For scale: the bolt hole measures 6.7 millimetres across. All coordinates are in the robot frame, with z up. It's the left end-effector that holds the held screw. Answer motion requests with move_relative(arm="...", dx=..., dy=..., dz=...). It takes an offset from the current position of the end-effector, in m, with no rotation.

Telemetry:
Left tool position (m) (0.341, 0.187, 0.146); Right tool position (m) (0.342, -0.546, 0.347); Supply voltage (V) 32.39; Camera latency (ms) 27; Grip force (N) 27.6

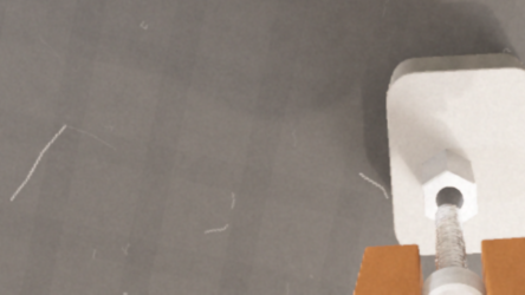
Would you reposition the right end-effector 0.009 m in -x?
move_relative(arm="right", dx=-0.009, dy=0.000, dz=0.000)
